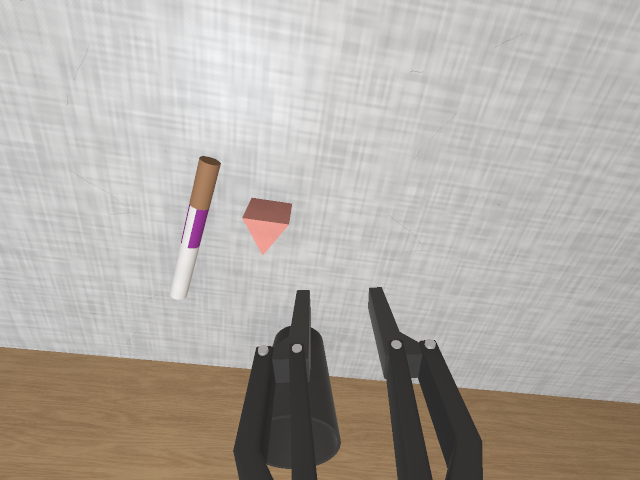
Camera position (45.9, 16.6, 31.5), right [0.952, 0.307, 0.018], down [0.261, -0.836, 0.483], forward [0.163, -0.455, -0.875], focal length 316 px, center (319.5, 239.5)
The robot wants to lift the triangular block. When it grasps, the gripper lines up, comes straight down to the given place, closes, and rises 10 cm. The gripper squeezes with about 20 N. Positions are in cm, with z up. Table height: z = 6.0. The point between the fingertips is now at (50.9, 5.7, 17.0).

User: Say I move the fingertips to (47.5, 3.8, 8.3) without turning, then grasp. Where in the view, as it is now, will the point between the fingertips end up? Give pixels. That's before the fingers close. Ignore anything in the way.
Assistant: (285, 239)

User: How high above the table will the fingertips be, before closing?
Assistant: 2.3 cm

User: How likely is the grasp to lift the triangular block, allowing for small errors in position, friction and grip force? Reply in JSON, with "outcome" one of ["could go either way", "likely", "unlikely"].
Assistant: {"outcome": "unlikely"}

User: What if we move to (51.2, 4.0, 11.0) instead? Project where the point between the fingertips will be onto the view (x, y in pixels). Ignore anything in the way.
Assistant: (330, 266)

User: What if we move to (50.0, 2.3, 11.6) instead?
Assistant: (309, 284)

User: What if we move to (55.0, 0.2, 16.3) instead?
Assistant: (366, 364)

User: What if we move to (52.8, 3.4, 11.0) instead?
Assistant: (347, 277)

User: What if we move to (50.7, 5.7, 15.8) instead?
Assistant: (334, 286)

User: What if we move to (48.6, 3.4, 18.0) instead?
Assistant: (289, 331)

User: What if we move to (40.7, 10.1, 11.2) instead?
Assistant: (202, 149)

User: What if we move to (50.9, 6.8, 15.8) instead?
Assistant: (344, 273)
